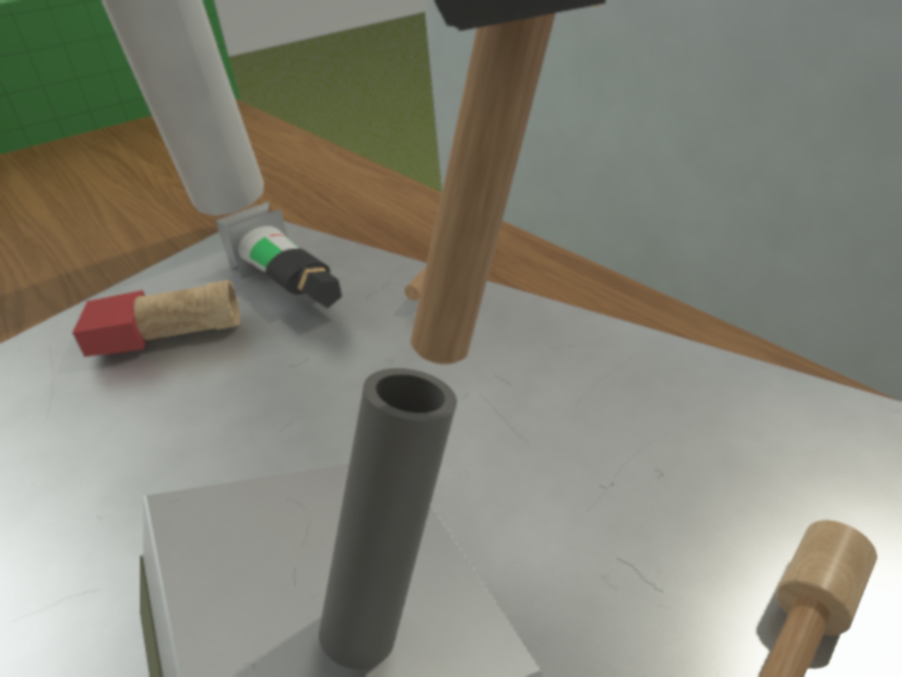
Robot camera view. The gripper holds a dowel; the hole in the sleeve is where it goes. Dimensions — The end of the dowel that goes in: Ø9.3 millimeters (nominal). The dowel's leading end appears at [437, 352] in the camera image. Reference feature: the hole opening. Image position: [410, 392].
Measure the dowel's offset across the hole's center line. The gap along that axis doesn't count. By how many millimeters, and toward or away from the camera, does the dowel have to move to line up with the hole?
4.6 mm away from the camera.
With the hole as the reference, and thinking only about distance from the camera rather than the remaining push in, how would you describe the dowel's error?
Closer to the camera than the target
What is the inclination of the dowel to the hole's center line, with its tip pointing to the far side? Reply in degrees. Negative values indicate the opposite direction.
0
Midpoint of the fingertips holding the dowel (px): [524, 16]
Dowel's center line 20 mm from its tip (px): [465, 234]
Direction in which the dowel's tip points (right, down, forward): [-0.21, 0.87, 0.44]
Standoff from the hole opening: 11.2 mm
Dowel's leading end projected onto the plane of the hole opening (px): [424, 410]
